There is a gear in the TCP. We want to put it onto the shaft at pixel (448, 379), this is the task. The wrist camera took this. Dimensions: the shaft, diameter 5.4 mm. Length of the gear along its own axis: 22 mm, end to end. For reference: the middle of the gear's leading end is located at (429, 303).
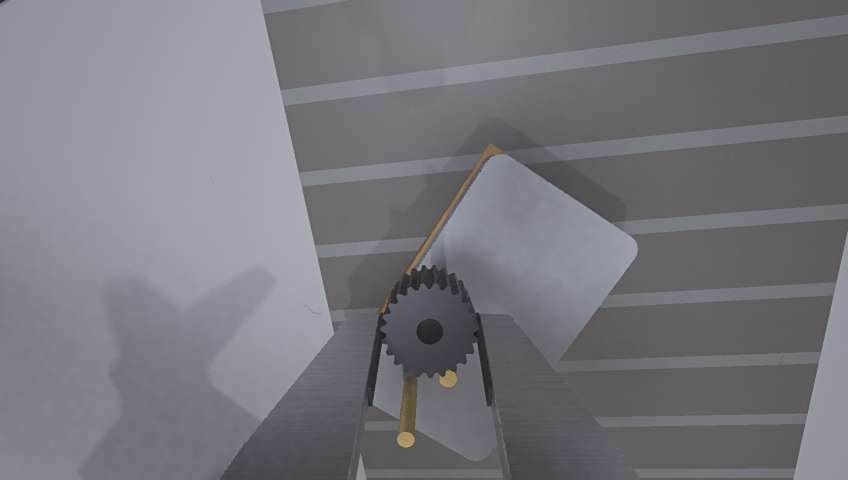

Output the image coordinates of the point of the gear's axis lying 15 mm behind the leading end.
(429, 321)

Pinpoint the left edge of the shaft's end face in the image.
(439, 379)

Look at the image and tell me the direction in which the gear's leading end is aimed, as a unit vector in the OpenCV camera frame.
[0.00, -0.13, 0.99]

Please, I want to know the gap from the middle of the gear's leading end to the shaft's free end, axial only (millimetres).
8.4

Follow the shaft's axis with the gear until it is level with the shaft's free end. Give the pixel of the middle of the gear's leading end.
(429, 294)

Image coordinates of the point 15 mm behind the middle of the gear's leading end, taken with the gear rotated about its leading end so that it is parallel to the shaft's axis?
(429, 325)

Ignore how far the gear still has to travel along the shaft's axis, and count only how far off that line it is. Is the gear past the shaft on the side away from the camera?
No

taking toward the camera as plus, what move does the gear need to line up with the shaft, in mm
-26.8 mm

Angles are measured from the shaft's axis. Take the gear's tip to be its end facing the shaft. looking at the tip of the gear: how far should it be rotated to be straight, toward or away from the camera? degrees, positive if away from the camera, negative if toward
-3.4°

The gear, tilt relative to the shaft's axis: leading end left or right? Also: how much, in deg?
0.3° left

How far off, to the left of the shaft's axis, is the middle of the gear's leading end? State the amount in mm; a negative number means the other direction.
+4.1

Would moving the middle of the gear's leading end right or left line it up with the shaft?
right
